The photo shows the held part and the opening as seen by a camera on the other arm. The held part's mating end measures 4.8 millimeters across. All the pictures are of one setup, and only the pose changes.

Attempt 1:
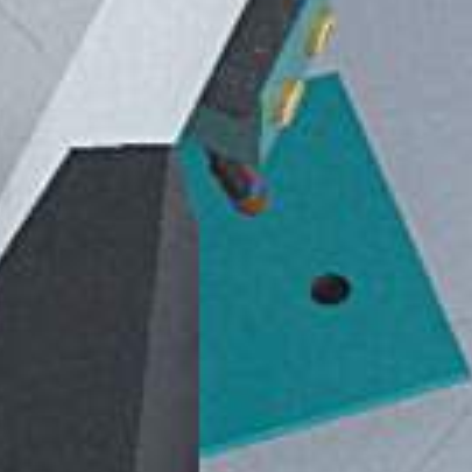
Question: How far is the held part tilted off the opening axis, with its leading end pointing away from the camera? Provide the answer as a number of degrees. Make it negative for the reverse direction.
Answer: -3

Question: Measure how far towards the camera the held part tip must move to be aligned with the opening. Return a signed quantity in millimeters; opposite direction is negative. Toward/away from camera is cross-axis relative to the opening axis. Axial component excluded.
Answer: 4.5

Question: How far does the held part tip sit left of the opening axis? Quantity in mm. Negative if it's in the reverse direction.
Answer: 8.4

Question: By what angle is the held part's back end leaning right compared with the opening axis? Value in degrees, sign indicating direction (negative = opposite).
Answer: -18
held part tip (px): (255, 207)
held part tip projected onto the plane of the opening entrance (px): (263, 269)

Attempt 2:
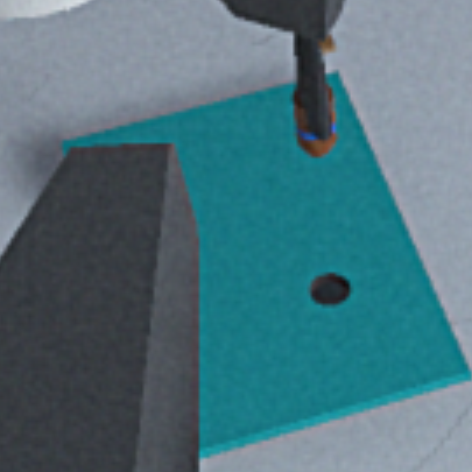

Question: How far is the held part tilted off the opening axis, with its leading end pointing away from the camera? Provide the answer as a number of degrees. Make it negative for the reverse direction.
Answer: 0

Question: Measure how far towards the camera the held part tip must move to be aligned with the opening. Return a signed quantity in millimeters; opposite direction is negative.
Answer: 0.0

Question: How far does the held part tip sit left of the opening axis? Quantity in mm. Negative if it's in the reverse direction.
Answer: 0.0

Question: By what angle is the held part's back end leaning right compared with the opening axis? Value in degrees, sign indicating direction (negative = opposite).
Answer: 0
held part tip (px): (317, 147)
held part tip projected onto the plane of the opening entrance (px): (330, 289)

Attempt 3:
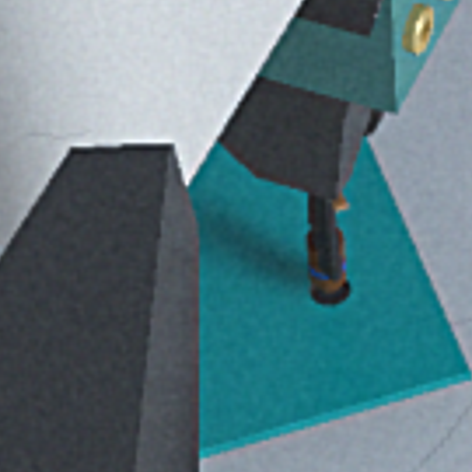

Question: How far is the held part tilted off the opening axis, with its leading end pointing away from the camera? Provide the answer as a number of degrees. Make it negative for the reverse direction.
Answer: 0

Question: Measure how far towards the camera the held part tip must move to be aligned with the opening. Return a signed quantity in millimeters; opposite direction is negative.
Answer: -0.2

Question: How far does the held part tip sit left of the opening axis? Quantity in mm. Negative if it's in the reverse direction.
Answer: 0.1

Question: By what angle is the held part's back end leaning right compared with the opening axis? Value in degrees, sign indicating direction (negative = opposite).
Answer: 0
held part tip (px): (328, 283)
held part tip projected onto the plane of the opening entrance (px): (329, 290)

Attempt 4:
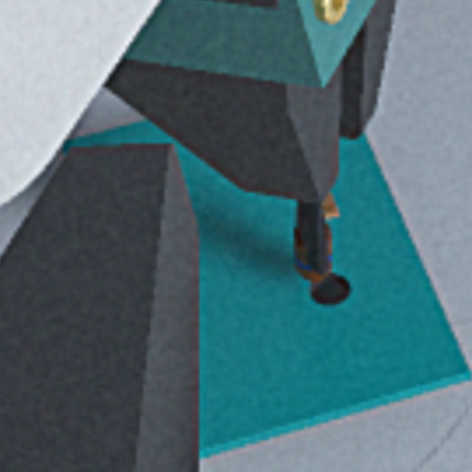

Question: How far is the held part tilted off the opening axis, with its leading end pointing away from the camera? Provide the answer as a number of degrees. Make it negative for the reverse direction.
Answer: 5

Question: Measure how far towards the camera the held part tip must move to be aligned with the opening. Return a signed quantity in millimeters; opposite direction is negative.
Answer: 2.1

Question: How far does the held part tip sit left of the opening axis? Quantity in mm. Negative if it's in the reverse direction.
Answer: 1.8

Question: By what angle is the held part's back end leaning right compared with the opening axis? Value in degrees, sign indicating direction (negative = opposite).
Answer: 1
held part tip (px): (314, 272)
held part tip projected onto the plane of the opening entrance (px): (315, 278)

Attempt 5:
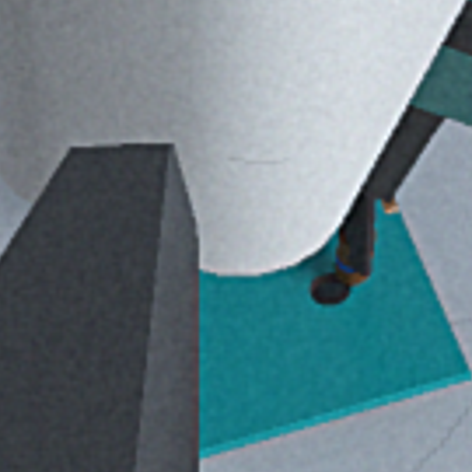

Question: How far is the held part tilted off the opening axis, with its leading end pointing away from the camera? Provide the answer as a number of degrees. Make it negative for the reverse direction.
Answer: 2

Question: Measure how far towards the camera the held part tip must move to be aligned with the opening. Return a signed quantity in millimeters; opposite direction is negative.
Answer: 1.2

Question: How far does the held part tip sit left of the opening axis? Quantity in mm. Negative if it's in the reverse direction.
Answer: -3.0

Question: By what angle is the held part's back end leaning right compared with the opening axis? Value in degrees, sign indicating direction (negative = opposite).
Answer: 7
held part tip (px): (351, 276)
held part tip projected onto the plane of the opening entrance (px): (352, 280)
